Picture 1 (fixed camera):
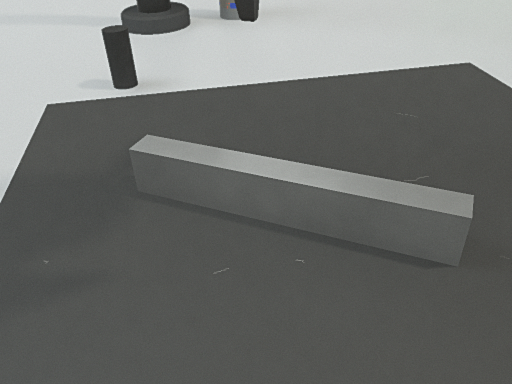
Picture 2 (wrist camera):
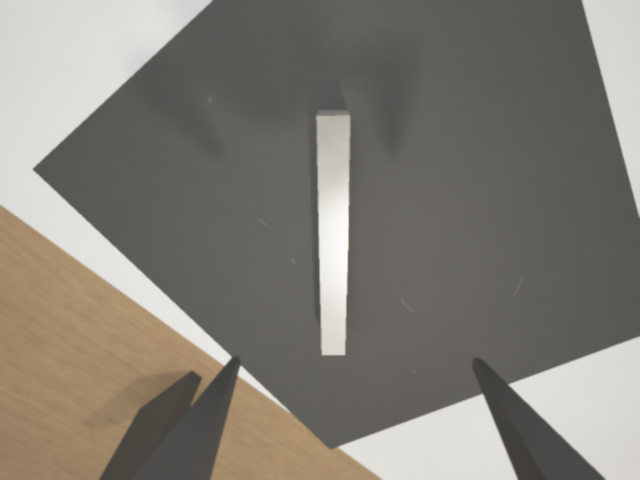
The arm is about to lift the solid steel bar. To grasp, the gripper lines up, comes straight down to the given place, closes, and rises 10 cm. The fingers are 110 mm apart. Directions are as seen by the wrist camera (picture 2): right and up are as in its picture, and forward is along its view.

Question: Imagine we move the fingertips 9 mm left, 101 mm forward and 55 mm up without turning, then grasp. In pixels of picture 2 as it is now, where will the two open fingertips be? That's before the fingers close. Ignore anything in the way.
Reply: [260, 243] and [400, 242]

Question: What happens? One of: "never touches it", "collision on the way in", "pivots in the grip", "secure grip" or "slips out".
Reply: secure grip

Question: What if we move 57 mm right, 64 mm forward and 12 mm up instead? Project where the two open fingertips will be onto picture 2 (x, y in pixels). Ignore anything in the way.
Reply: [346, 307] and [512, 307]

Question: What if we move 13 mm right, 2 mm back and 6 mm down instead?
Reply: [266, 374] and [502, 376]

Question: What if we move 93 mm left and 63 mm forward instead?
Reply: [125, 325] and [287, 326]

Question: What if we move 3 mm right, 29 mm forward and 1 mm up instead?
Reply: [257, 339] and [453, 340]
